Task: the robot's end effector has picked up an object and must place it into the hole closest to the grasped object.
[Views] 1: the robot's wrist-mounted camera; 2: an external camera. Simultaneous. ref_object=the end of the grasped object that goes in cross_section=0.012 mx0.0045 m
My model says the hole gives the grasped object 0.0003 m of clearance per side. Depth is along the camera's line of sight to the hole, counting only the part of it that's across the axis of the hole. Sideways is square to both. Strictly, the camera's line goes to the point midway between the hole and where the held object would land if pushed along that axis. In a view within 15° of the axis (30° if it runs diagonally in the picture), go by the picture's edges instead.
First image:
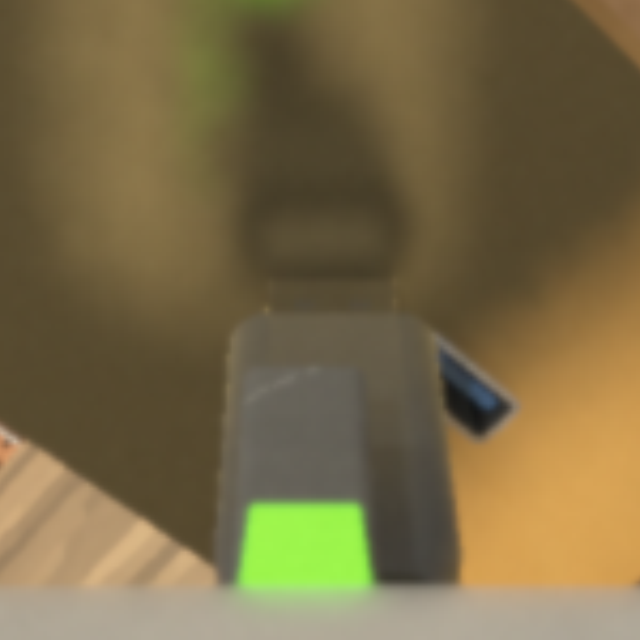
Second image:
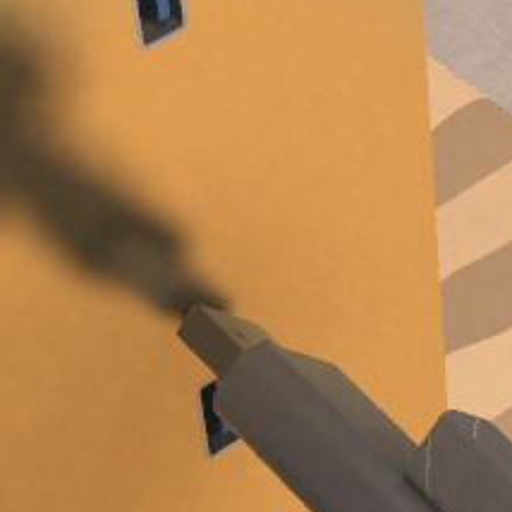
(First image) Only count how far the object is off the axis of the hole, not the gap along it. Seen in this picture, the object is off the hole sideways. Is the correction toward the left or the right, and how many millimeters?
Toward the right, 10.6 mm

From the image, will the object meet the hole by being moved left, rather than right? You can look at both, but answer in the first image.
No

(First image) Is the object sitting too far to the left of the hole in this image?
Yes

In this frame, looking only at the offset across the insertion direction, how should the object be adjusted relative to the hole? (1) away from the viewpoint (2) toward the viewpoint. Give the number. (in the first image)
1

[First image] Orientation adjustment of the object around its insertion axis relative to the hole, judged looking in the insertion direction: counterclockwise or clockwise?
clockwise

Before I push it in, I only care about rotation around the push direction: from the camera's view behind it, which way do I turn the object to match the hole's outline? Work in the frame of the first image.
Clockwise
